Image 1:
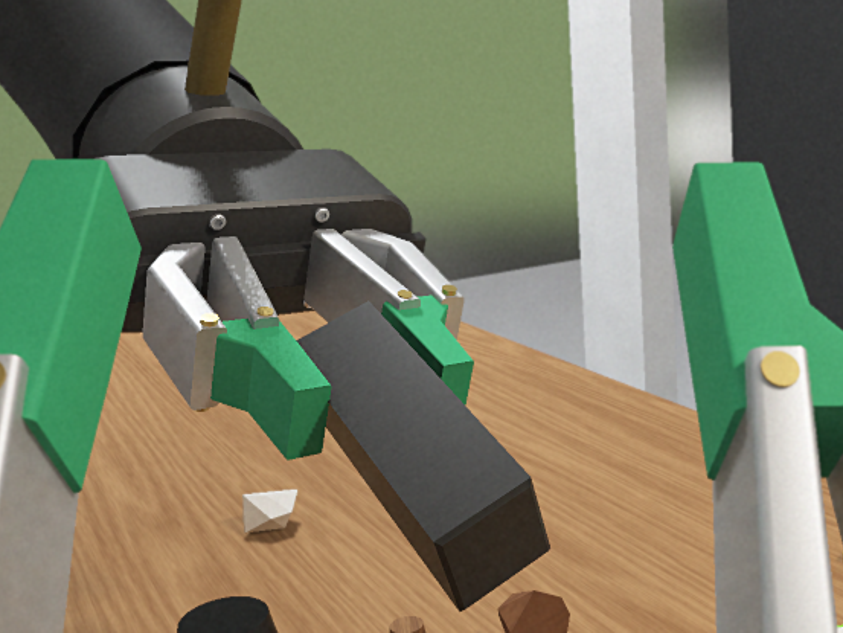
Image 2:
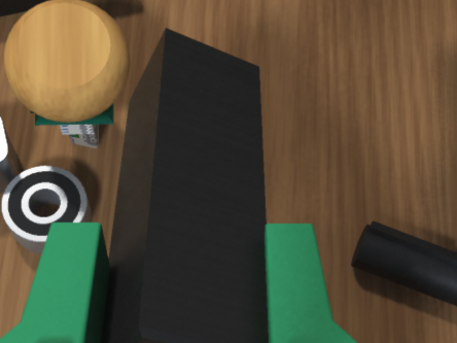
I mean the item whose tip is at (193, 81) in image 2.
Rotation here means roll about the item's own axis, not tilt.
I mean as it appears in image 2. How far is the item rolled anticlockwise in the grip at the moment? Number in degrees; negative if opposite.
-25
